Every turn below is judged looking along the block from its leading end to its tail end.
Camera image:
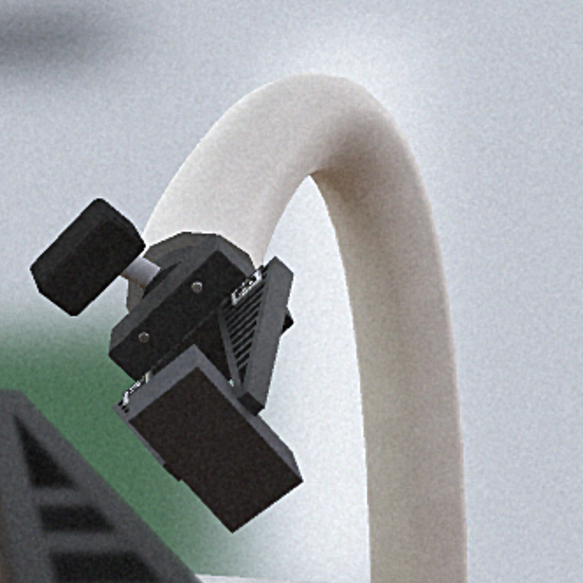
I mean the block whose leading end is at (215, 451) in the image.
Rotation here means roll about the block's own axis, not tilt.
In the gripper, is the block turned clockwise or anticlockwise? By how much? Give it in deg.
Clockwise, 4.2 deg

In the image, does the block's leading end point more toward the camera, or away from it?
Toward
